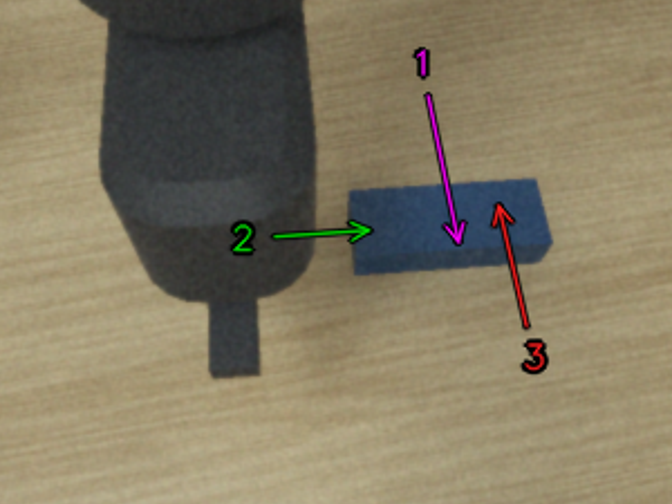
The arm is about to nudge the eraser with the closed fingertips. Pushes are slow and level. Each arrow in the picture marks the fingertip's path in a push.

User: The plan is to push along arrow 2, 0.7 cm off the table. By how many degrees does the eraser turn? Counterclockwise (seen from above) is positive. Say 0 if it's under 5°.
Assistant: 0
